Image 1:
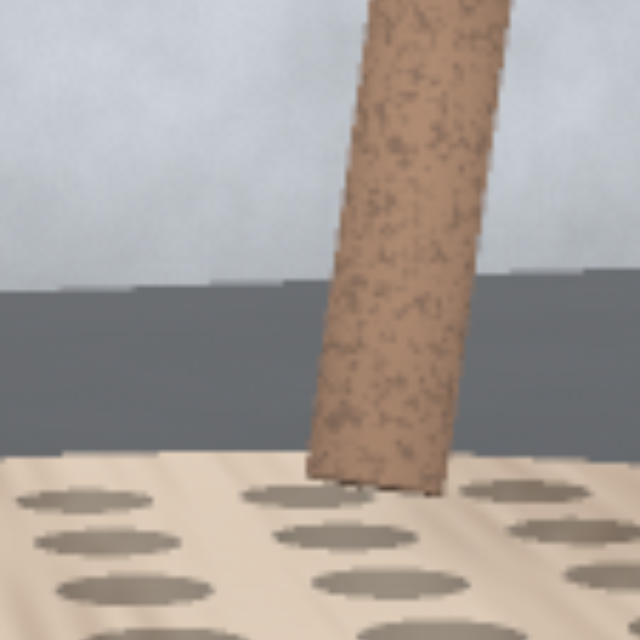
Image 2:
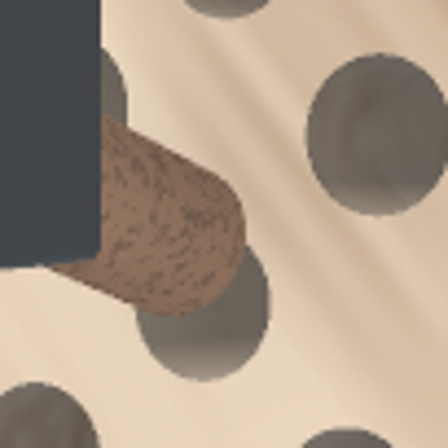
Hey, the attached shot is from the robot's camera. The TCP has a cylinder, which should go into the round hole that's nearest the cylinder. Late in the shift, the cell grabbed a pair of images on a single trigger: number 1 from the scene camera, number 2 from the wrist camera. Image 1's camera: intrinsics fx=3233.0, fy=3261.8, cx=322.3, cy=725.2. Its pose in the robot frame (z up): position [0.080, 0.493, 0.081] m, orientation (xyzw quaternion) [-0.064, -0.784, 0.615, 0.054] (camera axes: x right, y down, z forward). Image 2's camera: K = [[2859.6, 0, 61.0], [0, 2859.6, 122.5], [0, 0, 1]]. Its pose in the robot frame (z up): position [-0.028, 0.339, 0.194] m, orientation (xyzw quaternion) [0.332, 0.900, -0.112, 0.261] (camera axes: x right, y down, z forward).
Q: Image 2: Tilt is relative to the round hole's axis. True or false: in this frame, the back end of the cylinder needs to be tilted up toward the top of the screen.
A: False

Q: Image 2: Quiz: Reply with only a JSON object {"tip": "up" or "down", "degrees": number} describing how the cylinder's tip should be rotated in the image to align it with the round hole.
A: {"tip": "up", "degrees": 13.9}

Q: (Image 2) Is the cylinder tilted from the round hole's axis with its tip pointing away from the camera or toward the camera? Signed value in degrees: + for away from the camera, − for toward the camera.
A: 1.1
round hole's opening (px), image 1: (346, 536)
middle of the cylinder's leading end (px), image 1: (374, 486)
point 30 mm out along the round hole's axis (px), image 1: (350, 69)
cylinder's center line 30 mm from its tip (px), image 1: (436, 34)
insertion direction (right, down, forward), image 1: [-0.01, 0.97, 0.24]
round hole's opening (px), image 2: (201, 302)
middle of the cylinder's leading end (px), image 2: (177, 241)
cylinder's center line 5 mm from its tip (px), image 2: (136, 221)
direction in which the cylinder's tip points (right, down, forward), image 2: [0.52, 0.27, 0.81]
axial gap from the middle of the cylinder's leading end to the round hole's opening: 3 mm
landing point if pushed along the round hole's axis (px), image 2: (200, 240)
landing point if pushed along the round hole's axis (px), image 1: (373, 528)

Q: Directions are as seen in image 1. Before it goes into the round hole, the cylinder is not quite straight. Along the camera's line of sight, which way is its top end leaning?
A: Away from the camera

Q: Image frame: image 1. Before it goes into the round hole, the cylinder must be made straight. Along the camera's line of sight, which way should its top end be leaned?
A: Toward the camera
